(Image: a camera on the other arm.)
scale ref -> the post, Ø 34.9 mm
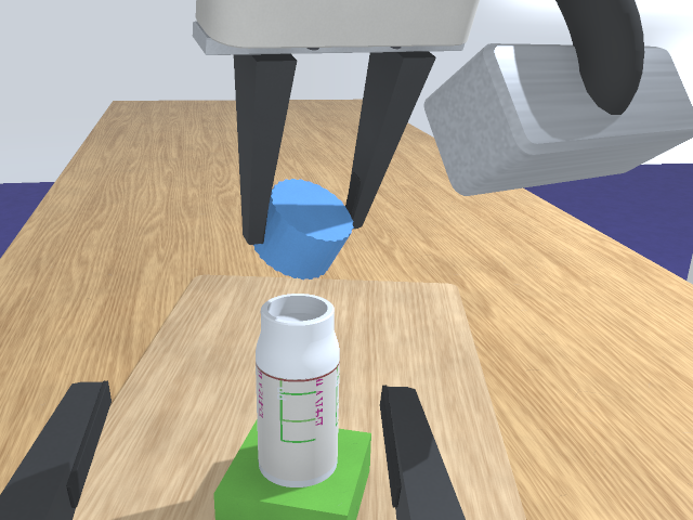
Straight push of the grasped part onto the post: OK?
Not yet. Tilt the grasped part's tail end 23.5° left and 21.5° to the far side, pivoting on its bottom. Shift the grasped part 3 mm right and 7 mm to the near side. Then push it straight on.
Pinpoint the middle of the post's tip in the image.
(297, 307)
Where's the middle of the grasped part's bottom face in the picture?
(291, 247)
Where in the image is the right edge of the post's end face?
(332, 307)
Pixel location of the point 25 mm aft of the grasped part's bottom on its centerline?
(313, 209)
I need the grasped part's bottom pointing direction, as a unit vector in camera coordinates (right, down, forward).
[-0.44, 0.68, 0.59]
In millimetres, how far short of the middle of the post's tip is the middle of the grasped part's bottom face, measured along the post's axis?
28 mm
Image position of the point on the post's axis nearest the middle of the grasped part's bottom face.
(297, 252)
